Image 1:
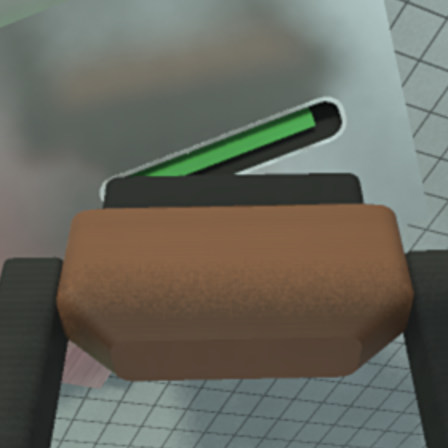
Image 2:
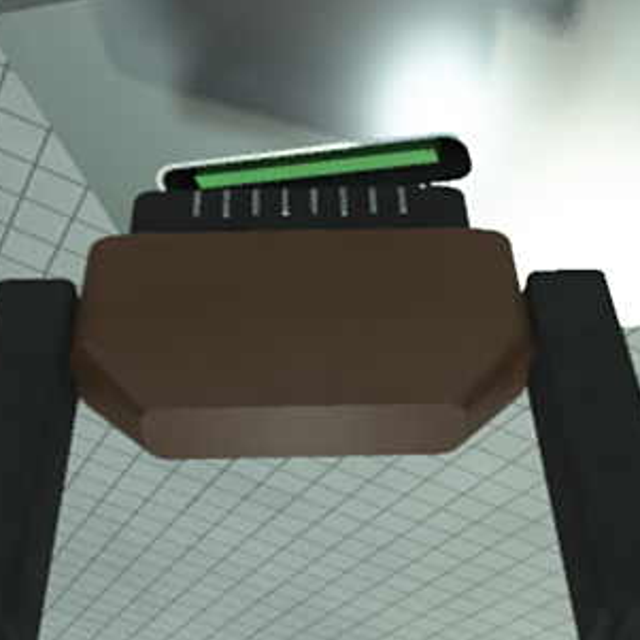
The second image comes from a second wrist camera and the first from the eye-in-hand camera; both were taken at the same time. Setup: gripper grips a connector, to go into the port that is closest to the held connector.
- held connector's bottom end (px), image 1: [233, 189]
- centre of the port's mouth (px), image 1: [223, 158]
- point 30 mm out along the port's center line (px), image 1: [271, 324]
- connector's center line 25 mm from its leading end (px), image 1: [236, 344]
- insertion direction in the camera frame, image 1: [-0.19, -0.64, 0.74]
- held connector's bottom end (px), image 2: [299, 207]
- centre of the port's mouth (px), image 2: [311, 174]
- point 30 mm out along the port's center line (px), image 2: [259, 417]
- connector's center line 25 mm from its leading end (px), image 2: [303, 413]
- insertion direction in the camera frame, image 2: [0.15, -0.72, 0.68]
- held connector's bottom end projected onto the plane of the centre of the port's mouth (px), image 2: [308, 168]
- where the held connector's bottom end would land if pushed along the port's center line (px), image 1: [225, 163]
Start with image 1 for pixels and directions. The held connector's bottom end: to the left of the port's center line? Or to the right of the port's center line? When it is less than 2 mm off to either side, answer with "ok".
ok
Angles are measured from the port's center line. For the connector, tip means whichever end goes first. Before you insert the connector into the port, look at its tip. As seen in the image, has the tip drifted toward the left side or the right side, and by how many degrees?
The right side, 10.4 degrees
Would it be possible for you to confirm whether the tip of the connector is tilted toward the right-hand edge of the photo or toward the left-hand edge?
It is tilted toward the right-hand edge.
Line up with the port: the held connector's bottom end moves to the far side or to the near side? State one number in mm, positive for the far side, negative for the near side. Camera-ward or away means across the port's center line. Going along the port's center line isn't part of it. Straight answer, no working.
-1.0
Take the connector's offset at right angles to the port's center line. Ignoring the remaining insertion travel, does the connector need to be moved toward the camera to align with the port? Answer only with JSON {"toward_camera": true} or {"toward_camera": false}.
{"toward_camera": true}
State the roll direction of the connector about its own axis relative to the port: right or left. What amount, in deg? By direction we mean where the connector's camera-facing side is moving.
right, 17.2 degrees
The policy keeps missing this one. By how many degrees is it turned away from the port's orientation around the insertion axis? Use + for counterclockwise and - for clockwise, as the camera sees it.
-17.2°
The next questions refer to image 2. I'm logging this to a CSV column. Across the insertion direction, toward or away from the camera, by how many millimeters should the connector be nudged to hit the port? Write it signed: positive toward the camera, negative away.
-0.9
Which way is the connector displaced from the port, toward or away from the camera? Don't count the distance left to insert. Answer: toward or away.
toward
